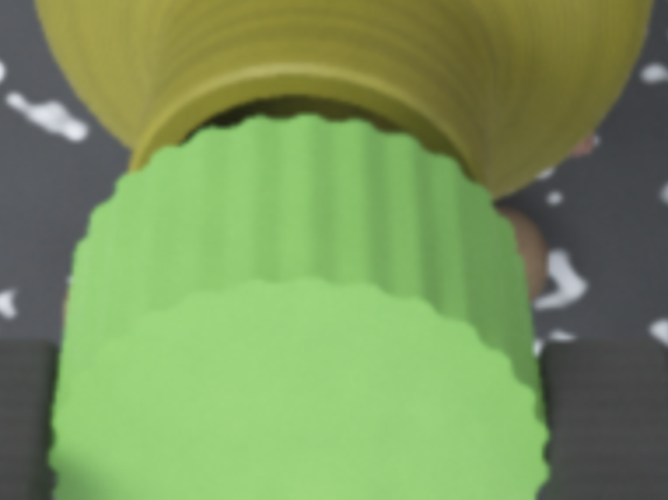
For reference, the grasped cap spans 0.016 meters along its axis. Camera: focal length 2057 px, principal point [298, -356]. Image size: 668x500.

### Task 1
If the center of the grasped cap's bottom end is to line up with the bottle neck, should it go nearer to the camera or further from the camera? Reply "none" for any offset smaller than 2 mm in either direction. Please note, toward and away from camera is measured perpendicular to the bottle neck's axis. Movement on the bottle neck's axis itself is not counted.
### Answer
none
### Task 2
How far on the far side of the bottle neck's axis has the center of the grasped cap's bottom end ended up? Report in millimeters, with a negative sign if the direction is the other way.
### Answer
1.0
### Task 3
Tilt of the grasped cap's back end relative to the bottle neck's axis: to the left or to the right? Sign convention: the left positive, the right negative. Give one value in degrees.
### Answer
-5
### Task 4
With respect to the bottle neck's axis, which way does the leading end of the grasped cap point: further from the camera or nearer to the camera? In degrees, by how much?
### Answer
1 degree further
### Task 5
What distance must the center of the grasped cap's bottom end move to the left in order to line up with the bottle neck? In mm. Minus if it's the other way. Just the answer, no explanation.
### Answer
0.2
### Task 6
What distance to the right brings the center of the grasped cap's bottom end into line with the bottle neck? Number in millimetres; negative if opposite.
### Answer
-0.2
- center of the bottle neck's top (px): [306, 213]
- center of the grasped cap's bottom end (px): [298, 294]
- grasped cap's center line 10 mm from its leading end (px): [298, 399]
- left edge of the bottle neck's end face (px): [133, 189]
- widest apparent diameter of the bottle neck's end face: 351 px
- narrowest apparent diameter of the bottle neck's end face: 265 px
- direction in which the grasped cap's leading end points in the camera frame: [0.00, -0.45, 0.89]
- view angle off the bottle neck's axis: 43 degrees
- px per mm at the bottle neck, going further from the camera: 9.9
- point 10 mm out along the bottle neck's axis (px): [294, 310]
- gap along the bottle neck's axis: 7.3 mm
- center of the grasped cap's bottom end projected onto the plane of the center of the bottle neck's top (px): [307, 224]
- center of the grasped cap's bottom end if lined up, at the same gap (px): [297, 283]
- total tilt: 5 degrees
